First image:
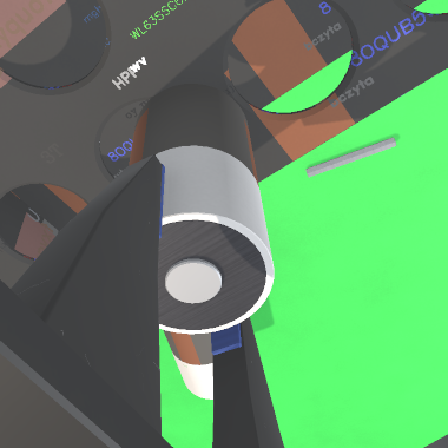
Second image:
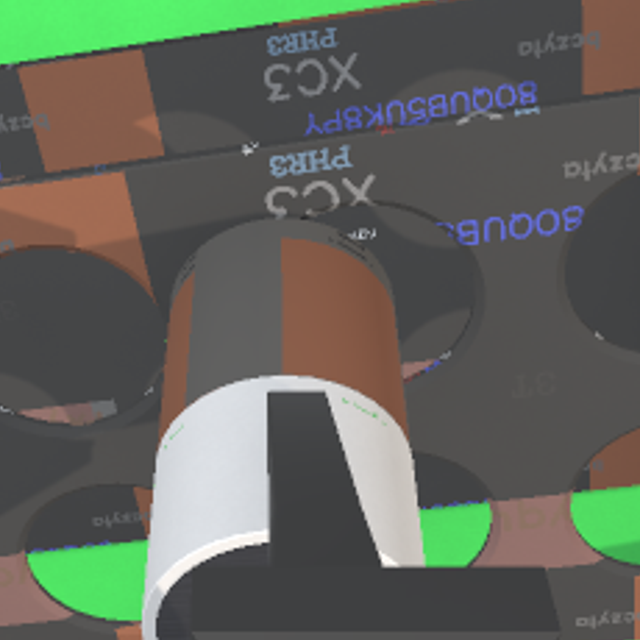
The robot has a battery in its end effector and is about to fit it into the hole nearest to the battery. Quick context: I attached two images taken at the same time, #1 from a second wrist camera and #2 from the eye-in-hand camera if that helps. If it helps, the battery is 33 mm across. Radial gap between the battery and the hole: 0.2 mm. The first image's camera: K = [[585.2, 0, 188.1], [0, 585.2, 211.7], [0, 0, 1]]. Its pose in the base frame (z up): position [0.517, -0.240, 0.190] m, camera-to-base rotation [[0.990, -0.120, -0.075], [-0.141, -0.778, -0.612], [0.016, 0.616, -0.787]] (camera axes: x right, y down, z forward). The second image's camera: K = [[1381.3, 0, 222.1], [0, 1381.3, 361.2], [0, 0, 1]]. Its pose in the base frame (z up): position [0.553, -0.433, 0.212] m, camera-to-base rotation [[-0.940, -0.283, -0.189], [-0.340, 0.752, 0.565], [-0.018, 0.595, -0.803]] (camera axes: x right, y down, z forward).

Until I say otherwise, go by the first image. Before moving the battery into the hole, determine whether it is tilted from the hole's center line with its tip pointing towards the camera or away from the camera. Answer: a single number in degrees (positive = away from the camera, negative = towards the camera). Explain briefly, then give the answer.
Tip at (191, 136)
50 mm back along its center line: (192, 245)
If it were straight, that would be at (196, 253)
The difference has a component of 7.5 px towards the camera
At about 3.4 px/mm, that's 7.5 / 3.4 = 2.2 mm
Its back end leans asin(2.2 / 50) = 3° that way, so its tip points away from the camera
Answer: 3

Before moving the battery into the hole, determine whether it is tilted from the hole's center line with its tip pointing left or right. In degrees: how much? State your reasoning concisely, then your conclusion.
Tip at (191, 136)
50 mm back along its center line: (192, 245)
If it were straight, that would be at (196, 253)
The difference has a component of 3.4 px left
At about 4.54 px/mm, that's 3.4 / 4.54 = 0.7 mm
Its back end leans asin(0.7 / 50) = 1° that way, so its tip points right
Answer: 1 deg right

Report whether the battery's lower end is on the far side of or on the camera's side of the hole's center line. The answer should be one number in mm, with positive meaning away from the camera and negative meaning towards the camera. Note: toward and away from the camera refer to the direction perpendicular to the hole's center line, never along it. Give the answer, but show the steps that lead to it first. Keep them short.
The first image: tip at (191, 136), hole at (156, 152)
The second image: tip at (281, 310), hole at (362, 306)
Let g be the gap along the axis, d the offset away from the first image's camera, and s the offset to the right in the first image
s ≈ 10.3 mm
In the first image it looks -5.1 mm out along the axis: 0.53 g + 0.84 d - 0.05 s = -5.1
In the second image it looks -0.9 mm out along the axis: 0.57 g - 0.65 d - 0.51 s = -0.9
Solving: g = 0.8 mm, d = -6.0 mm
Answer: -6.0
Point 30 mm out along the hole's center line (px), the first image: (152, 215)
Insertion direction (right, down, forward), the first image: [-0.02, -0.62, 0.79]
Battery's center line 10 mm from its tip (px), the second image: (282, 352)
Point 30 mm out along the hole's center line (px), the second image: (377, 436)
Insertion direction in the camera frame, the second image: [0.02, -0.60, 0.80]
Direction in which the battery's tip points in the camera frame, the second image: [0.03, -0.63, 0.77]
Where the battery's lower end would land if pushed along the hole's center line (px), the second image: (281, 306)
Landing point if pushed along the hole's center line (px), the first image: (191, 135)
